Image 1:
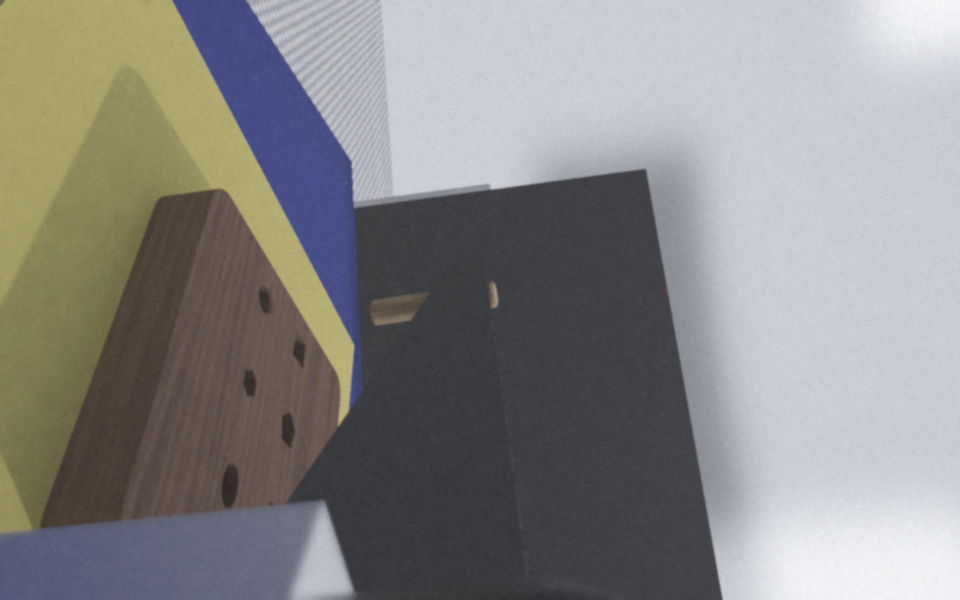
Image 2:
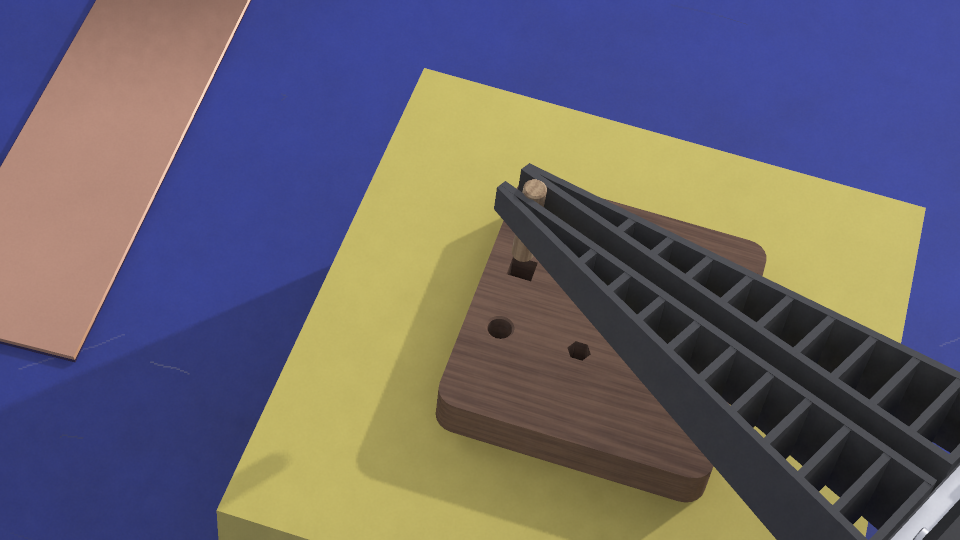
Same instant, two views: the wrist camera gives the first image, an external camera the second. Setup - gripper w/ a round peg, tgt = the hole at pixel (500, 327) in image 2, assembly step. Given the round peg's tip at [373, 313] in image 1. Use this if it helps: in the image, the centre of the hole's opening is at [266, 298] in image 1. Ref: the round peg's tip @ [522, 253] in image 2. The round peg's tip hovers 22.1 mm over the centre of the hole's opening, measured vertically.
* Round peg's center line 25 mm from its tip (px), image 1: [481, 296]
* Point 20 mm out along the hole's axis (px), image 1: [354, 287]
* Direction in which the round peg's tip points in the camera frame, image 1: [-0.97, 0.15, 0.17]
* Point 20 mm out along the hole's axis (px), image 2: [507, 280]
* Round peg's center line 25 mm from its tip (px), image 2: [533, 195]
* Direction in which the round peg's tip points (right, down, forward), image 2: [-0.09, 0.54, 0.84]
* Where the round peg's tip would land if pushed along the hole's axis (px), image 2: [513, 306]
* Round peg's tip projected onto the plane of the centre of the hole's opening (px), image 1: [278, 324]
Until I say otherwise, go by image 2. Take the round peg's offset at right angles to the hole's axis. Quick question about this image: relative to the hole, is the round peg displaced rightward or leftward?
It's displaced rightward.
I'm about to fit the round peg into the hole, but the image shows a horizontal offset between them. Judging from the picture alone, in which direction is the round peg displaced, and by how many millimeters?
Right, 2.7 mm.
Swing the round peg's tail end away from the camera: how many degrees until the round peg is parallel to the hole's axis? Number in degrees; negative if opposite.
+5
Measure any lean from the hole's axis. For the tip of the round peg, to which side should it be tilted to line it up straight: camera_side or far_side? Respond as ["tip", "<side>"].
["tip", "camera_side"]
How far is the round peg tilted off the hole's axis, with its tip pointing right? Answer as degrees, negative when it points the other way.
-1
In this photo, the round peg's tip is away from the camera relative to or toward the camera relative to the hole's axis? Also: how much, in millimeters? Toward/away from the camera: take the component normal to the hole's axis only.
Away, 7.6 mm
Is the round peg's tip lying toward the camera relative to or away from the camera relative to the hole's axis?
Away
